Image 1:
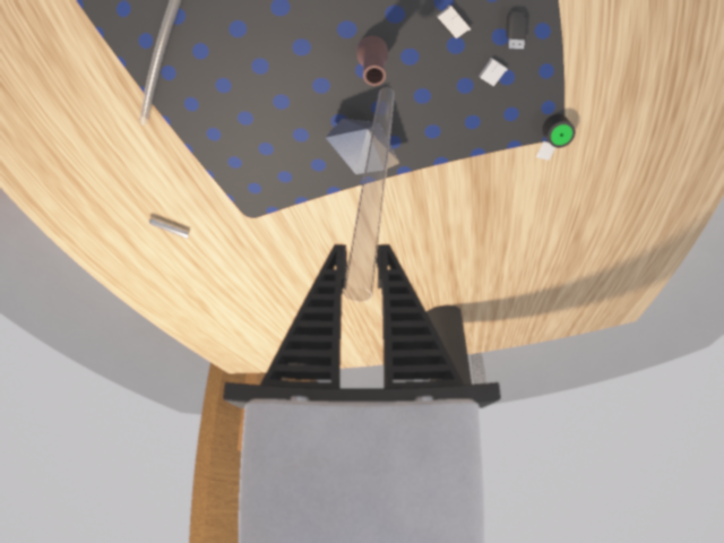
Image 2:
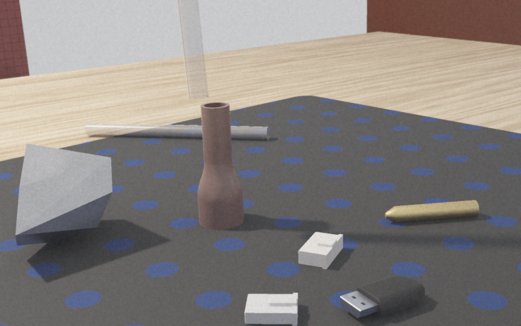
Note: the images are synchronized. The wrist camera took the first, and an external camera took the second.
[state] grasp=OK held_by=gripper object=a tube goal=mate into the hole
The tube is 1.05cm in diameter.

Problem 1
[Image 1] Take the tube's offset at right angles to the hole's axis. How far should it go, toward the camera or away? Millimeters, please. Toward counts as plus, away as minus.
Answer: +12.0 mm
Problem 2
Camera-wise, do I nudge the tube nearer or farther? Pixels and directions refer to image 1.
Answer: nearer
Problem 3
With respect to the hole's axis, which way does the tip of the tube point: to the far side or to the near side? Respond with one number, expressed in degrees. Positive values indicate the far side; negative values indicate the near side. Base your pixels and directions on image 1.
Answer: 0
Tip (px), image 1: (386, 94)
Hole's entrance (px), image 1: (374, 75)
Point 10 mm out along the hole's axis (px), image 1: (374, 81)
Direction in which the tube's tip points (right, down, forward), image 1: [0.12, -0.82, 0.56]
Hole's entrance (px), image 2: (215, 105)
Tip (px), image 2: (198, 97)
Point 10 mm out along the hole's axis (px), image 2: (214, 86)
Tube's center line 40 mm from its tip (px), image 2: (189, 17)
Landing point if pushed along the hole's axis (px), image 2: (199, 110)
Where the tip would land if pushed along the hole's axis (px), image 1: (386, 90)
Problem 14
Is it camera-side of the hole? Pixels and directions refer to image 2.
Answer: Yes.
